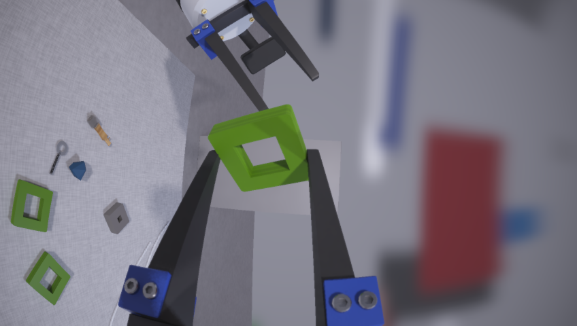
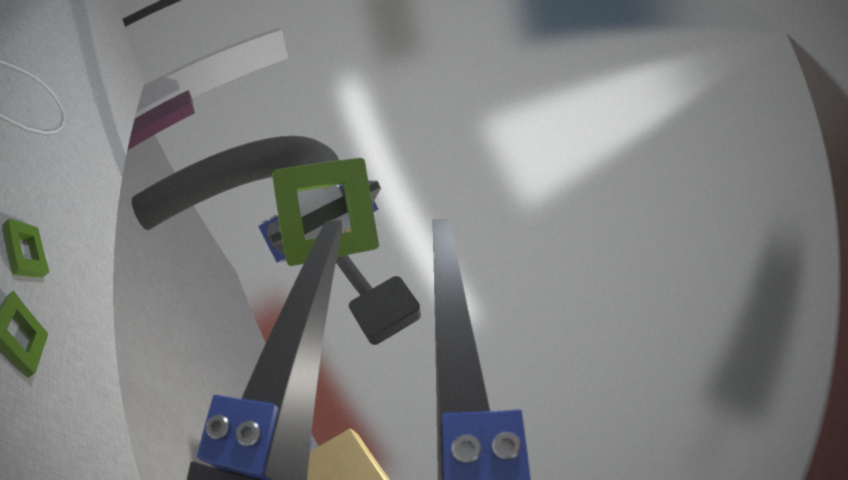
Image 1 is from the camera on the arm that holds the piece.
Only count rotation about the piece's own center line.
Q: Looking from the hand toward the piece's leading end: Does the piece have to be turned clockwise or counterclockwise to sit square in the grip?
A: Clockwise
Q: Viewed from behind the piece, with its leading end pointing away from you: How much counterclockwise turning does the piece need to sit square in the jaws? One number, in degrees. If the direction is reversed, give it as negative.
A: -17
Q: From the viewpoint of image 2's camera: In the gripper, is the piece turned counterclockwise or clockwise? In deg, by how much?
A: Clockwise, 17°
